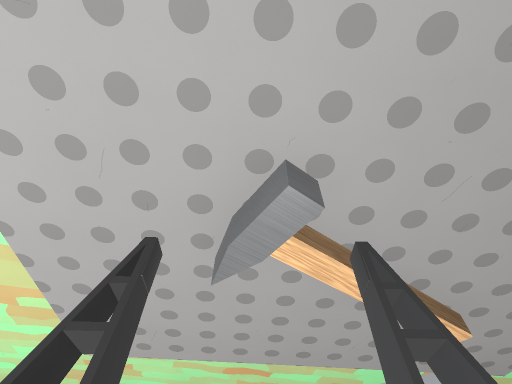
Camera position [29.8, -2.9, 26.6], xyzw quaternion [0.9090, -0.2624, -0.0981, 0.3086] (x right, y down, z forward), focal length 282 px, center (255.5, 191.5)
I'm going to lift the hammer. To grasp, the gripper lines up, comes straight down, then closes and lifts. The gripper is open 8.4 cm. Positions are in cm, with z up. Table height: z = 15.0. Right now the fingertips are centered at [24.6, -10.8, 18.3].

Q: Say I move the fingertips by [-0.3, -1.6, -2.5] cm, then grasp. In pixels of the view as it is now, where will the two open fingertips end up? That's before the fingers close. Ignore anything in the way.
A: [190, 230] and [346, 233]

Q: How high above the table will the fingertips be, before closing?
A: 0.8 cm

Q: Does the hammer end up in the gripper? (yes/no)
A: yes

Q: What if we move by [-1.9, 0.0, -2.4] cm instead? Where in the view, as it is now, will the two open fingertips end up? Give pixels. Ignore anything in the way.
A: [148, 223] and [306, 226]

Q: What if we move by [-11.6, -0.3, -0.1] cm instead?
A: [21, 316] and [163, 320]

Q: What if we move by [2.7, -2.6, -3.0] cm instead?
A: [246, 213] and [404, 217]

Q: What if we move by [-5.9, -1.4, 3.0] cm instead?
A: [68, 359] and [254, 363]

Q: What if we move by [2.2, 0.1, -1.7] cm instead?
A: [204, 199] and [387, 203]

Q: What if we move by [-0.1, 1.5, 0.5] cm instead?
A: [128, 233] and [339, 238]

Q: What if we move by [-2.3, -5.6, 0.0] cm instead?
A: [200, 316] and [348, 320]
